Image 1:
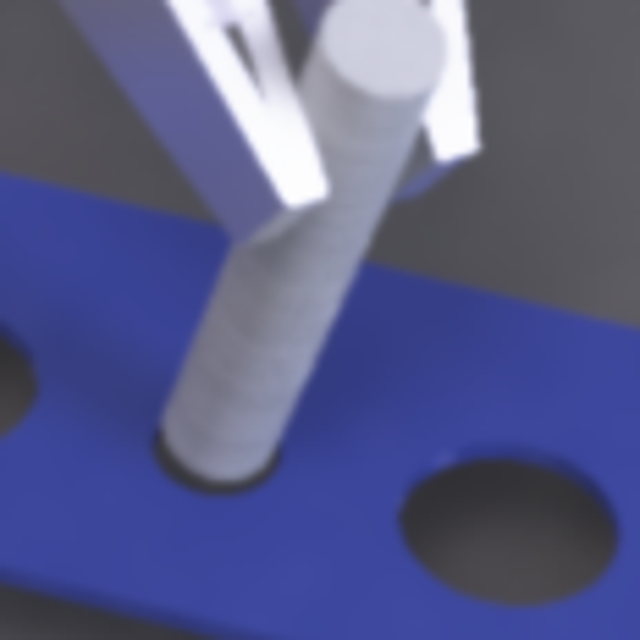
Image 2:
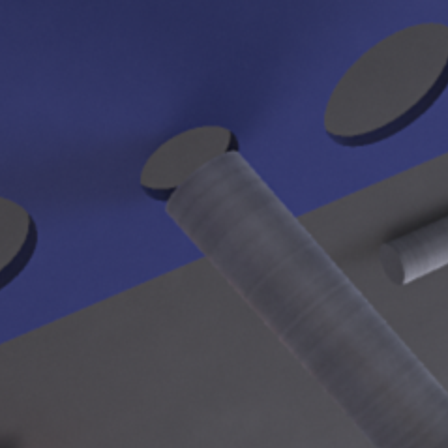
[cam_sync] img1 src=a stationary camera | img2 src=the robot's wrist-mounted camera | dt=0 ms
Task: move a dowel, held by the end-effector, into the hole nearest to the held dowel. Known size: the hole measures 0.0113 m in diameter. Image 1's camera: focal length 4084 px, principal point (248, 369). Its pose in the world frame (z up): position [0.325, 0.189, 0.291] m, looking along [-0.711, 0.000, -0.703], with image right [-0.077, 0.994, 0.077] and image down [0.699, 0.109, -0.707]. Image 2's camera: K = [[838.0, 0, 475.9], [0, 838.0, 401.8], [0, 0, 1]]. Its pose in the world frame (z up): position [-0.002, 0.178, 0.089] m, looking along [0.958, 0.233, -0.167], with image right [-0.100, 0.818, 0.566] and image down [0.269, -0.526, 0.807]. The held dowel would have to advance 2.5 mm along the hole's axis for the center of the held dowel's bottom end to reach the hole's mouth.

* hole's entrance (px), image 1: (216, 449)
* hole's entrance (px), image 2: (191, 165)
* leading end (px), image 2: (203, 183)
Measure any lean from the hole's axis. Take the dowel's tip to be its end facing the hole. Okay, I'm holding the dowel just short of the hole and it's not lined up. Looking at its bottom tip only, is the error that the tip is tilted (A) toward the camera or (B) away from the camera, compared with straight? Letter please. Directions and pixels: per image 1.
B
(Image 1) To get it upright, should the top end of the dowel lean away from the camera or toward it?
away
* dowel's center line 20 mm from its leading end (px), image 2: (330, 327)
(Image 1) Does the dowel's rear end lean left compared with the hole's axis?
no
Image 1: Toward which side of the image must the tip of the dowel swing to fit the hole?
Right
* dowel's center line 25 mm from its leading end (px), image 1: (284, 279)
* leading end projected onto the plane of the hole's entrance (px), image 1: (217, 450)
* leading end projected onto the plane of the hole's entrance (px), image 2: (191, 165)
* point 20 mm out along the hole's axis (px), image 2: (290, 314)
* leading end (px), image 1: (219, 429)
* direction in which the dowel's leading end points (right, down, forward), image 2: [-0.65, -0.75, -0.10]
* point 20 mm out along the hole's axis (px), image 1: (234, 282)
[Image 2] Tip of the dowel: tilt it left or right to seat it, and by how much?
Right by 8°
